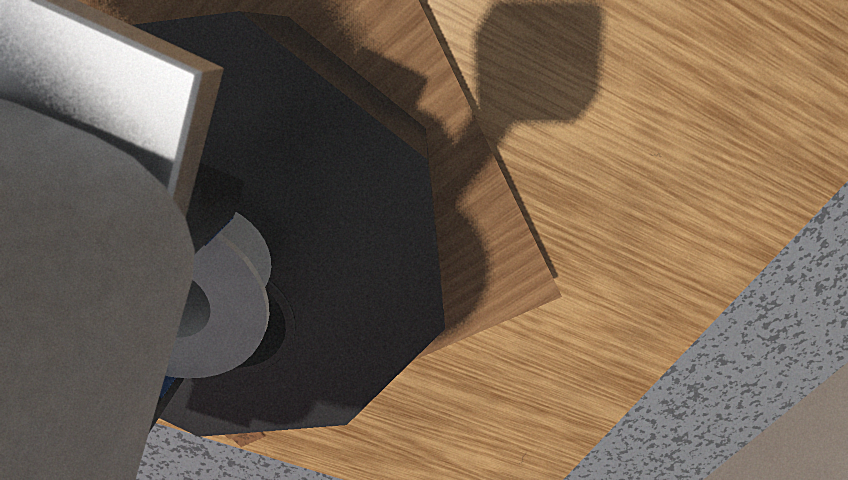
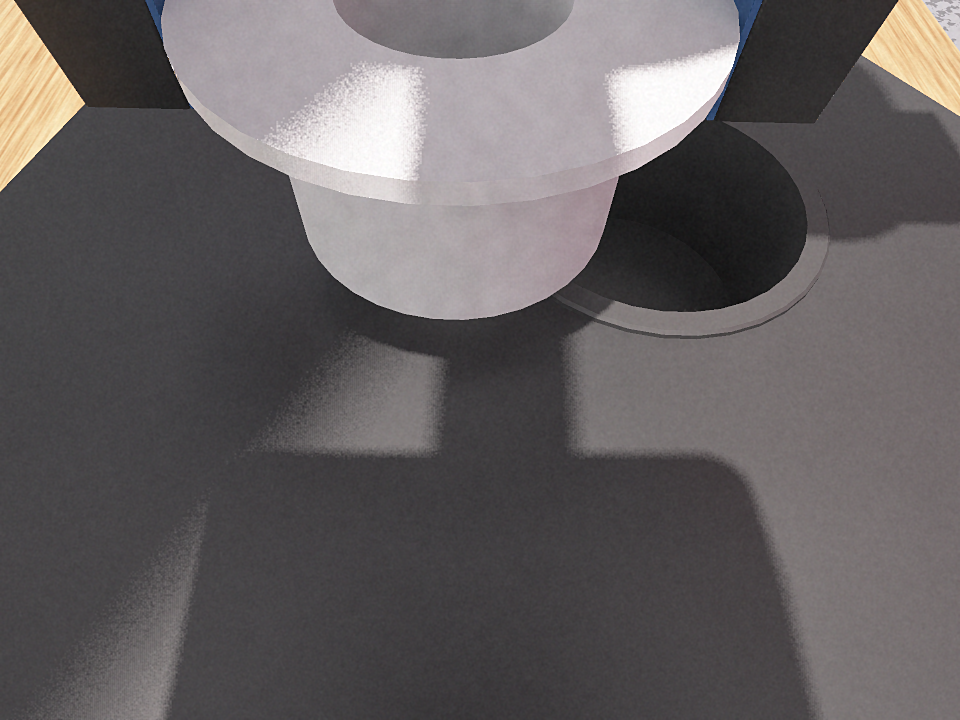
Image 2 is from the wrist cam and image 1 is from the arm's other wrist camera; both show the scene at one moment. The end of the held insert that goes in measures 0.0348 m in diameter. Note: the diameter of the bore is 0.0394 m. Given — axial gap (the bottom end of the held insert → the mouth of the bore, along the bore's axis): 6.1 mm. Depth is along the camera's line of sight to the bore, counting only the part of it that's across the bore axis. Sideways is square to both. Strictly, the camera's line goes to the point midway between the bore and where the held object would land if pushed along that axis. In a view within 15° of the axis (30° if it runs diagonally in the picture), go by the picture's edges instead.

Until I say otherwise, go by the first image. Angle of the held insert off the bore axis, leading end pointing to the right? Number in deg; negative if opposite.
0
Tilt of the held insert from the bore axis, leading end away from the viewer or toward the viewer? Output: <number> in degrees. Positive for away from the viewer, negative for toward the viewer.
0
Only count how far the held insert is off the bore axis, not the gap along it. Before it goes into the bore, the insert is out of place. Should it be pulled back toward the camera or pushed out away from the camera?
Pushed out
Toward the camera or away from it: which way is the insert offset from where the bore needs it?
Toward
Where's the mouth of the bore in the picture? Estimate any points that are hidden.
(225, 321)
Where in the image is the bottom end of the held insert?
(210, 257)
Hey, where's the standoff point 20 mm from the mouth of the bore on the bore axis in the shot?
(196, 364)
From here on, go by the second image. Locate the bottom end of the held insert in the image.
(455, 198)
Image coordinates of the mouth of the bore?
(654, 192)
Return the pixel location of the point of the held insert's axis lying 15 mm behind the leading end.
(454, 78)
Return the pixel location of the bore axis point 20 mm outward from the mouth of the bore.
(706, 46)
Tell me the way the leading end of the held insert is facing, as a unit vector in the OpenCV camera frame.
[-0.02, 0.54, 0.84]
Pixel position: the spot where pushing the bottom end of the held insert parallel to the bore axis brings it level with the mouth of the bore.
(455, 235)
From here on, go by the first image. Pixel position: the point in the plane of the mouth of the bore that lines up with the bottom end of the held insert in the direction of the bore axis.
(219, 247)
